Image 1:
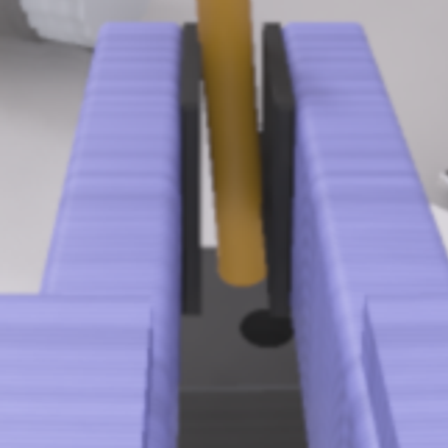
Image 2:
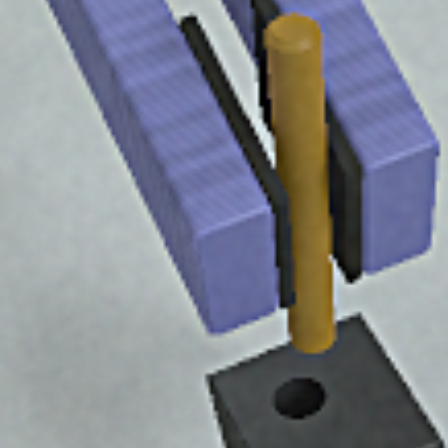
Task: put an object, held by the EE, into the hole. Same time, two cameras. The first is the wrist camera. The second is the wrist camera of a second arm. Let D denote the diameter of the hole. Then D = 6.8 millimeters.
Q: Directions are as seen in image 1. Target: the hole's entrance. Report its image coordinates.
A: (267, 328)
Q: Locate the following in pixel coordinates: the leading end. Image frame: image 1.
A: (243, 274)
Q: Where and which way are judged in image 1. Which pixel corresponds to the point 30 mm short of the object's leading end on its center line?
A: (227, 53)
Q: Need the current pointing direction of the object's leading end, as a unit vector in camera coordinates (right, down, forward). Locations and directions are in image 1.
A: [0.07, 0.87, 0.49]
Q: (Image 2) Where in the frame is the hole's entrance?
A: (299, 398)
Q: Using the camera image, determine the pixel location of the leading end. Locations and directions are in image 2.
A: (312, 339)
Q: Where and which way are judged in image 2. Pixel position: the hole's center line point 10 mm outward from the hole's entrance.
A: (288, 343)
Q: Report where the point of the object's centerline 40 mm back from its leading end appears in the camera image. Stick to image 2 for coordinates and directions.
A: (295, 72)
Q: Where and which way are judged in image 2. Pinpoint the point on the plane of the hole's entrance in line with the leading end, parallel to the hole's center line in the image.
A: (321, 388)
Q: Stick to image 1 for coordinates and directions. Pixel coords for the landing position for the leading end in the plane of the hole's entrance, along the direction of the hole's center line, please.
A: (242, 328)
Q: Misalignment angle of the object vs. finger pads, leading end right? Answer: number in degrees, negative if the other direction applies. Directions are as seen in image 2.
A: -4.3
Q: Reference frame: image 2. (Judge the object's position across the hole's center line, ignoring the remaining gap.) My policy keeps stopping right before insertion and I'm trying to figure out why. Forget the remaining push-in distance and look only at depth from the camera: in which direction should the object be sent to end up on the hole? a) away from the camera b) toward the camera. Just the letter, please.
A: b
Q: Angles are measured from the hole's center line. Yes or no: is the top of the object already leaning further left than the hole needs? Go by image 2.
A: no
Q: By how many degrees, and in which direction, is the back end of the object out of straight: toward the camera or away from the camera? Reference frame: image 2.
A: 1.7°, toward the camera
